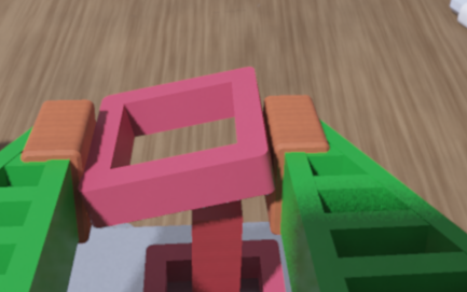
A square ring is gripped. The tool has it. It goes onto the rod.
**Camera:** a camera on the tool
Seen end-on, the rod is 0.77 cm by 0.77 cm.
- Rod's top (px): [216, 200]
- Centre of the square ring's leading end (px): [186, 157]
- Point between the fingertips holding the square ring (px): [181, 140]
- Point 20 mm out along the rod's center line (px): [217, 99]
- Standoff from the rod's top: 6.1 mm
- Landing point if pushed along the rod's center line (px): [186, 185]

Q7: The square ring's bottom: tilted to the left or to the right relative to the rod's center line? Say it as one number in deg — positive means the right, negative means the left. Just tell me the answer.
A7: 13

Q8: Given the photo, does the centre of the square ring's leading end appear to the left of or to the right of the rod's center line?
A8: Left

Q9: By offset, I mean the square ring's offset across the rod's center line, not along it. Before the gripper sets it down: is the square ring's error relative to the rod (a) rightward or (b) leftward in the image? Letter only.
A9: b

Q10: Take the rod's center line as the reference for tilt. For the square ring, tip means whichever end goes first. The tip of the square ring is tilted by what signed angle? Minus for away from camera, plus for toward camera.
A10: +9°

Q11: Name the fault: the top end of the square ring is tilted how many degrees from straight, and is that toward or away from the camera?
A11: 9 degrees away from the camera

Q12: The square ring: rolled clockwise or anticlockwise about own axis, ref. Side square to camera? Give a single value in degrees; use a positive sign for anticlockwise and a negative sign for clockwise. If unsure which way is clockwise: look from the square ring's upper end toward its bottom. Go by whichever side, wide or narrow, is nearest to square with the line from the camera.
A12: -10

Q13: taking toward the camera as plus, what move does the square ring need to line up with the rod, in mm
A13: +3.2 mm

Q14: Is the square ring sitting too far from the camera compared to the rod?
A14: Yes
